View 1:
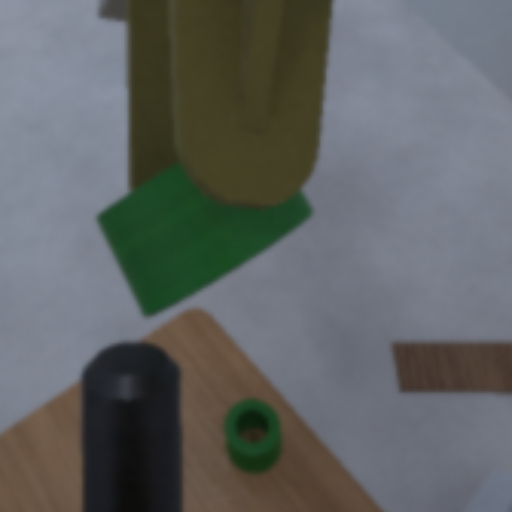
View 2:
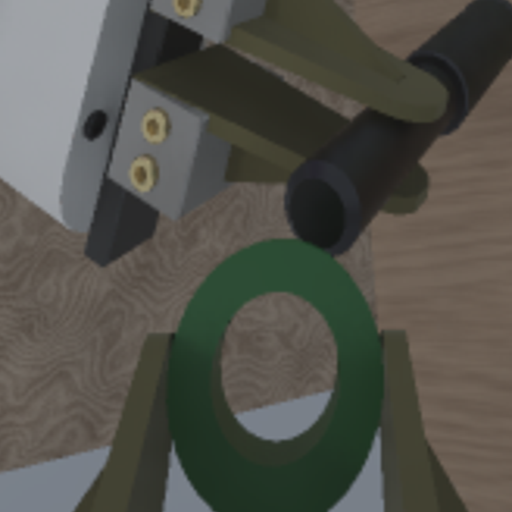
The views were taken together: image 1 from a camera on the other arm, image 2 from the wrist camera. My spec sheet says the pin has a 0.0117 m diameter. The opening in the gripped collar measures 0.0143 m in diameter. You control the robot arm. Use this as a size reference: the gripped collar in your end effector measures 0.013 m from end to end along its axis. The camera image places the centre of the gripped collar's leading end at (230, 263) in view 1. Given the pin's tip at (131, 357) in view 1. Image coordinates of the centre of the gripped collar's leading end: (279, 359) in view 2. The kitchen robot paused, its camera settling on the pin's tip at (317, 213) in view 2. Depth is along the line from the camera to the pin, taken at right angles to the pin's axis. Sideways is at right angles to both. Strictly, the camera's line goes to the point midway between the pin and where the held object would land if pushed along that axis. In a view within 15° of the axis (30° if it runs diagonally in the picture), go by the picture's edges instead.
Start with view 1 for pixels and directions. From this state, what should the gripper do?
Tilt the gripped collar's rear end 29 deg right and 17 deg towards the camera, pivoting on its leading end. Move the gripped collar 12.0 mm left and 2.8 mm towards the camera. Then push it straight on.
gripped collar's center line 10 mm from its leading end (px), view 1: (189, 187)
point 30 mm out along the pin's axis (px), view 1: (129, 97)
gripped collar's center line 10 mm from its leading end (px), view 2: (276, 371)
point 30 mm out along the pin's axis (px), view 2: (197, 339)
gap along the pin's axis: 9.6 mm
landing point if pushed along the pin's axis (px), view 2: (311, 316)
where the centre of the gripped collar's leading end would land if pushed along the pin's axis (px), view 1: (232, 346)
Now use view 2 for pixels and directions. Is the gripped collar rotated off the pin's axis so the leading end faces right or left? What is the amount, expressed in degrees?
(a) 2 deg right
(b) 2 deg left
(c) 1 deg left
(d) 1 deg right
b
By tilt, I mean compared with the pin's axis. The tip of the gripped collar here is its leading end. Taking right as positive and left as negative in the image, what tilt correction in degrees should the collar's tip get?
2°
